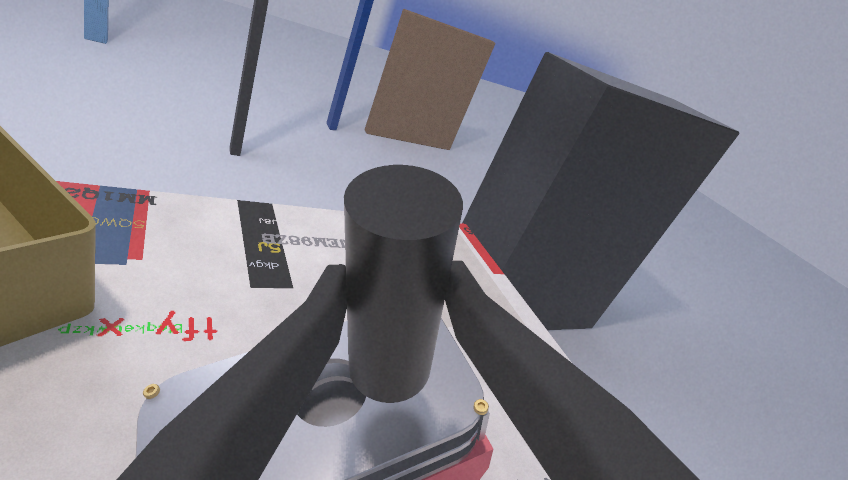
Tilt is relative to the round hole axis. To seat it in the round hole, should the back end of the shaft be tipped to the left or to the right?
left

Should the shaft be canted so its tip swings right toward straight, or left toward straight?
Right

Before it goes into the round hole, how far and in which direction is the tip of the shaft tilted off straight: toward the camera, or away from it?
4° away from the camera

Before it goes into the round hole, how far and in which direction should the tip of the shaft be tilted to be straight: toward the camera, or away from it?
4° toward the camera

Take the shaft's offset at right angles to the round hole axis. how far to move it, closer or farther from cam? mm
farther, 11.6 mm

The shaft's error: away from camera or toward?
Toward the camera.

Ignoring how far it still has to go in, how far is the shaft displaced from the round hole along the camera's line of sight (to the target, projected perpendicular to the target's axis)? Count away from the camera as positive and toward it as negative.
-11.6 mm

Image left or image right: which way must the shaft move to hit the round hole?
Image left
